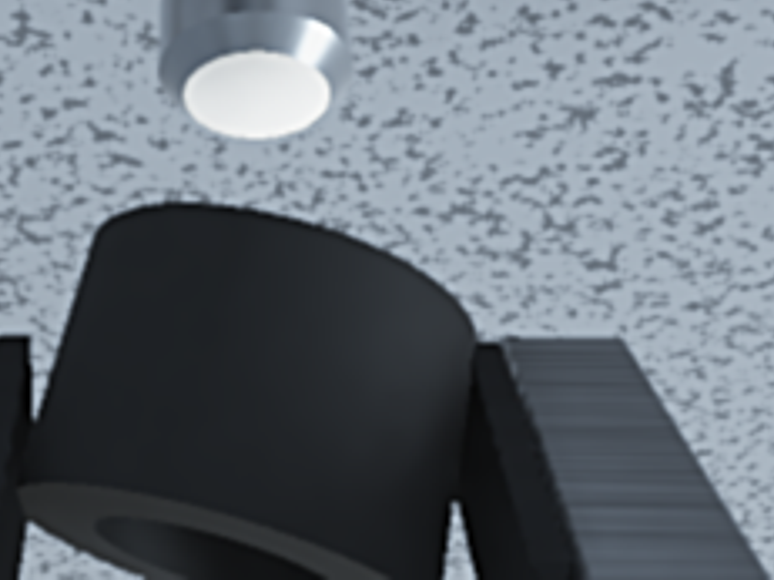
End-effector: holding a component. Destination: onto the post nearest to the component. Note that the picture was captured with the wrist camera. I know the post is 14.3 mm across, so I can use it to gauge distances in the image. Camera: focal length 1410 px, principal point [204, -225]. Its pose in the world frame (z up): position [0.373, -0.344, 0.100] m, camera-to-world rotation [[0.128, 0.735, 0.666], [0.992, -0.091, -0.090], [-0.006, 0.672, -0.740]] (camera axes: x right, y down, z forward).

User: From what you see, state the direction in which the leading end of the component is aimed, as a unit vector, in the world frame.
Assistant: [-0.11, 0.26, -0.96]

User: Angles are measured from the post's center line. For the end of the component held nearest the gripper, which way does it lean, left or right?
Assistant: left

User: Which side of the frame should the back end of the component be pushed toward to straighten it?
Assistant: Right

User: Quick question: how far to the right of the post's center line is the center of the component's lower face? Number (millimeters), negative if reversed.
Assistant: 1.2

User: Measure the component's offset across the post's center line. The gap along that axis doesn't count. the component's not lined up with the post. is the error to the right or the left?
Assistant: to the right
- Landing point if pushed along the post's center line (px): [273, 104]
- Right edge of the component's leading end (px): [476, 337]
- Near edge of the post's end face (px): [254, 52]

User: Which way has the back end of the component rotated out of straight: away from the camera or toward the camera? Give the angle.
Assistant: Away from the camera, 8°

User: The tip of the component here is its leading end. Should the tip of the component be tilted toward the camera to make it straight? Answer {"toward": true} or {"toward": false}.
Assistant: {"toward": false}
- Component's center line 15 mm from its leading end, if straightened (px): [289, 539]

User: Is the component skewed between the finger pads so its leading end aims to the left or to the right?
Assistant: Right

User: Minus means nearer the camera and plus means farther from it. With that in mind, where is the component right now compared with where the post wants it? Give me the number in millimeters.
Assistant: +1.1 mm

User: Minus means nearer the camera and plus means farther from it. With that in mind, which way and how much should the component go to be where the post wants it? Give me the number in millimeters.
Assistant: -1.1 mm

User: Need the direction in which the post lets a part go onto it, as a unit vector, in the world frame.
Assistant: [0.00, 0.00, -1.00]
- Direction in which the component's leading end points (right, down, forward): [0.25, -0.75, 0.61]
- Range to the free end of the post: 10.4 cm
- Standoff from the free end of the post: 14.3 mm
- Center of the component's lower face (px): [280, 290]

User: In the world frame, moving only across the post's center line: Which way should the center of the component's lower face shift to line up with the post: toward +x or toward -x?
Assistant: -x
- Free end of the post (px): [256, 96]
